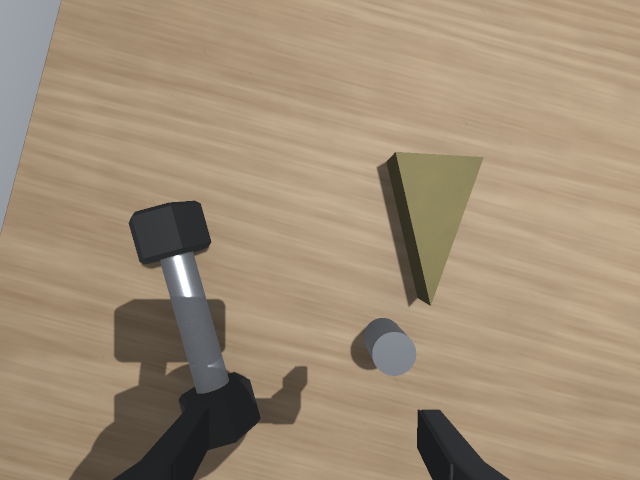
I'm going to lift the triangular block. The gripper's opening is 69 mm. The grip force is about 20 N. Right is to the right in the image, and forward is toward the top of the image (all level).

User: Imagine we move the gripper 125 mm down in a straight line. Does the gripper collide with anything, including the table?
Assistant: No.
